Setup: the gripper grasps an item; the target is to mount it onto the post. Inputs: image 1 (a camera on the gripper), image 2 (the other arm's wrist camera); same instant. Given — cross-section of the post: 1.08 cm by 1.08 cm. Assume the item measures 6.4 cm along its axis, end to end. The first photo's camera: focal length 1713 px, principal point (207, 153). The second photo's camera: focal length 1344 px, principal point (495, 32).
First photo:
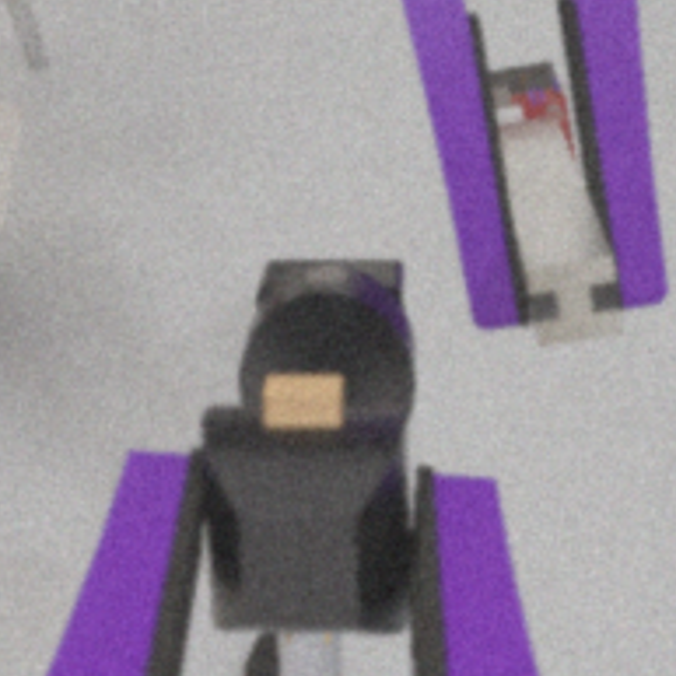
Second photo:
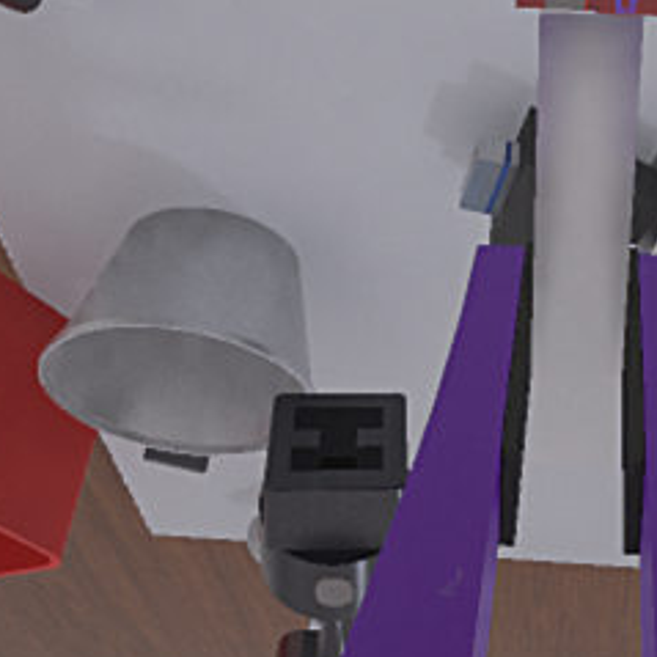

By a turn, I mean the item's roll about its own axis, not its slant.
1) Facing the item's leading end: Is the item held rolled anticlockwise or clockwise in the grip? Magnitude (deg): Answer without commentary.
clockwise, 5°

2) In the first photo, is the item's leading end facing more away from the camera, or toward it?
away
